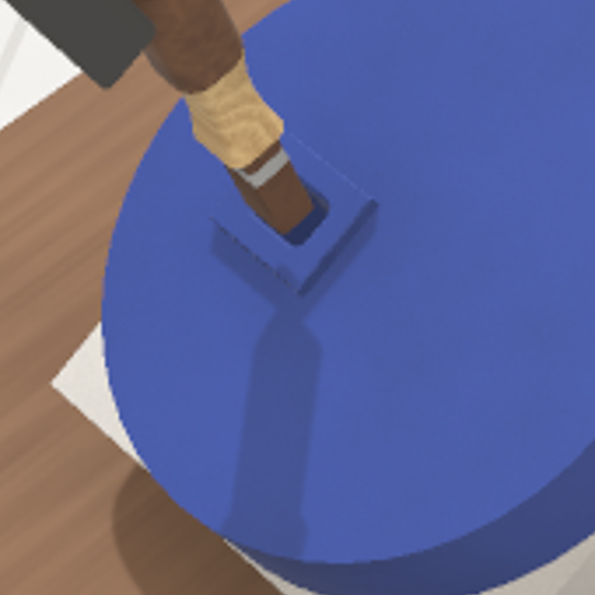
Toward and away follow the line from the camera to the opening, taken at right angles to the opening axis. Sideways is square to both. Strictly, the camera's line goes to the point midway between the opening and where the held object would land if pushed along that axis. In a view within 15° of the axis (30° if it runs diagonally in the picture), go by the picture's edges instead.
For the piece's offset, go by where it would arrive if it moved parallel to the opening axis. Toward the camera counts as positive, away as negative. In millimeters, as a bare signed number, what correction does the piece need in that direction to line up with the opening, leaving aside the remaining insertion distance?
-4.4
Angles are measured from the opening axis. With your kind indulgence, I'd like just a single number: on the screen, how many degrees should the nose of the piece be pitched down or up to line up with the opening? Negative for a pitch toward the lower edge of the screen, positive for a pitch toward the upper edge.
+12°
